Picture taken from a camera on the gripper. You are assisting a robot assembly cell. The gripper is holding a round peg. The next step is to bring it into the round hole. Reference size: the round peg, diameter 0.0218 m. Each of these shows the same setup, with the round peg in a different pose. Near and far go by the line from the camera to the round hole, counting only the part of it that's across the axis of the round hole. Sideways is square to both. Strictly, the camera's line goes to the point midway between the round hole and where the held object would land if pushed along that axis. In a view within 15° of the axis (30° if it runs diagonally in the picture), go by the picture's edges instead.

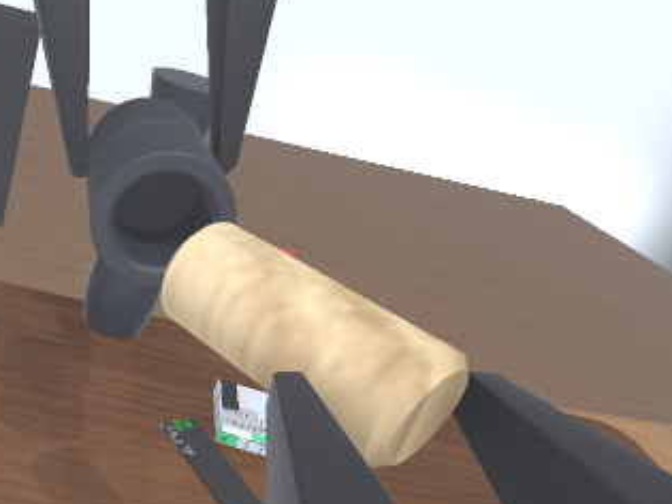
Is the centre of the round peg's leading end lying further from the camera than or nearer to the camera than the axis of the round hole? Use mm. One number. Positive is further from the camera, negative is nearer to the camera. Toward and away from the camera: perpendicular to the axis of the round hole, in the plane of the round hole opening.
3.3
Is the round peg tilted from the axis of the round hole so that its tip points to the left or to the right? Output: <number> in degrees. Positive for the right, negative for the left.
-29
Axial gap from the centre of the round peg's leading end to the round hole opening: 17.5 mm

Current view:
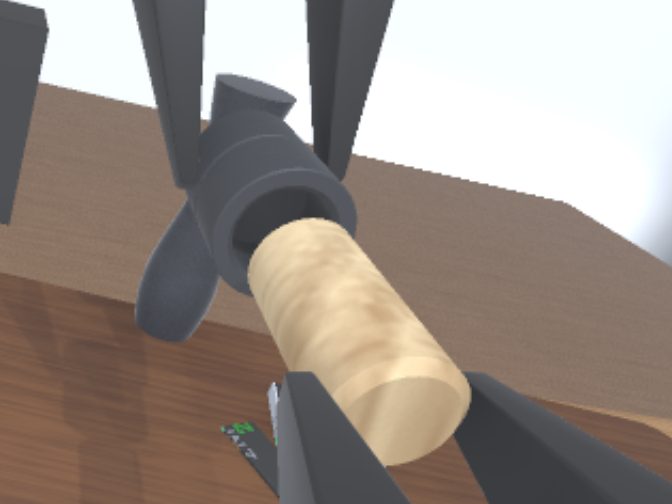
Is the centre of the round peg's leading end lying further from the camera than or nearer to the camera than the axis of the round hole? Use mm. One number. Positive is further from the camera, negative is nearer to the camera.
0.0
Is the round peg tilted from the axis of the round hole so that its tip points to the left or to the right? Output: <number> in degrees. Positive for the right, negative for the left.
0
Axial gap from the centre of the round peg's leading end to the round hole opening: 11.5 mm

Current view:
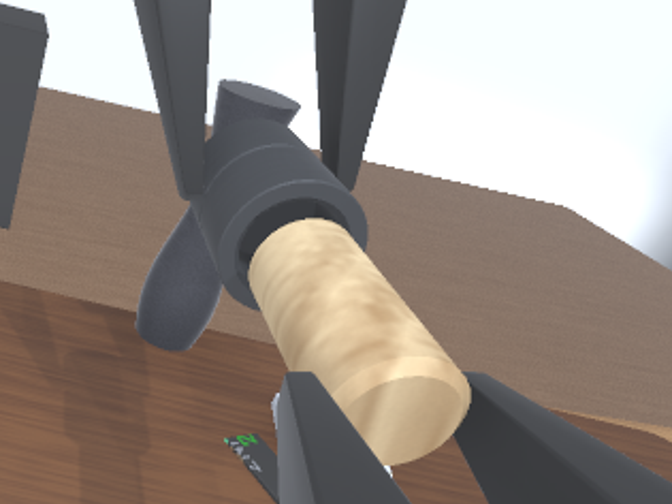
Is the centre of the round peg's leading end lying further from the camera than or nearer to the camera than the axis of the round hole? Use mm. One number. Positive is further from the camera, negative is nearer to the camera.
0.0
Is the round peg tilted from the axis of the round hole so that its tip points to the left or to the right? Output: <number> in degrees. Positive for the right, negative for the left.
0
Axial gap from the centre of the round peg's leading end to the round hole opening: 5.3 mm

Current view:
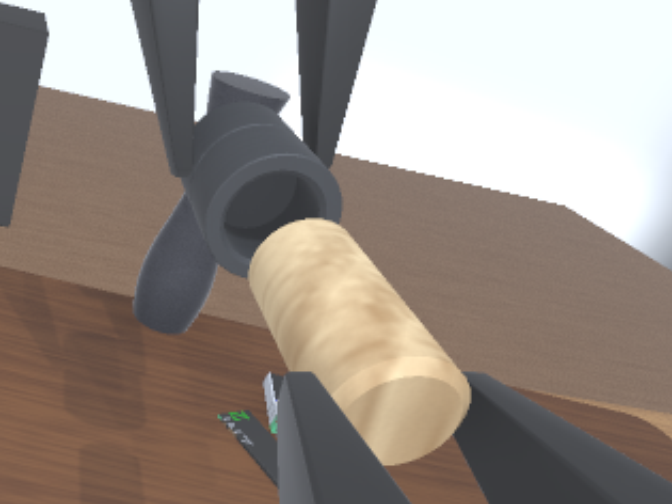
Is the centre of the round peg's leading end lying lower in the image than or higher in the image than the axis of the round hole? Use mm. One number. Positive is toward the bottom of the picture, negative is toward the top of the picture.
0.0
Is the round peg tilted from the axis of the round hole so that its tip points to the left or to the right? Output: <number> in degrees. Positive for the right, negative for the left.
0
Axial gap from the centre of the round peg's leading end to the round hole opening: 21.2 mm

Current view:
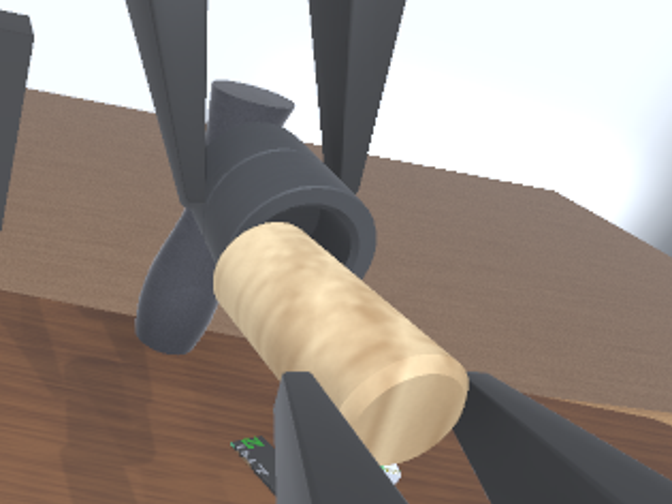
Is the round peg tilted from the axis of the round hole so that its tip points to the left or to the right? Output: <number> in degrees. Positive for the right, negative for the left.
-8
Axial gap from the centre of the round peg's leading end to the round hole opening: 2.1 mm

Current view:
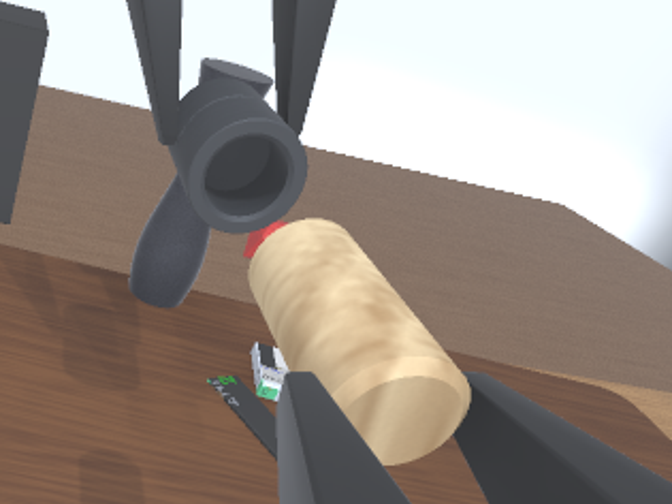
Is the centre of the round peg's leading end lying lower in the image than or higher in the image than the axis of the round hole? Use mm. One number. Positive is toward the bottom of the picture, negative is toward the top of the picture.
0.0
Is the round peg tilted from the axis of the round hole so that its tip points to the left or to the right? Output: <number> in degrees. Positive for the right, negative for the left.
0
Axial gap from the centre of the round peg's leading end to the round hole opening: 47.8 mm

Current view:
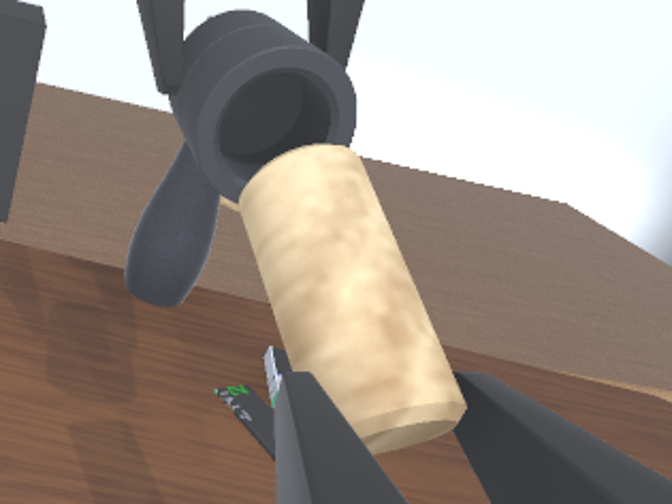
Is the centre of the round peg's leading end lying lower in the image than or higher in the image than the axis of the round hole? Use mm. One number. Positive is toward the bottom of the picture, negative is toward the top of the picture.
3.4
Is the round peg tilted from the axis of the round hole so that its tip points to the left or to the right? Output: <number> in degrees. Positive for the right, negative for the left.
-9
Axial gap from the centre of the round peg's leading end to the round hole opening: 15.9 mm
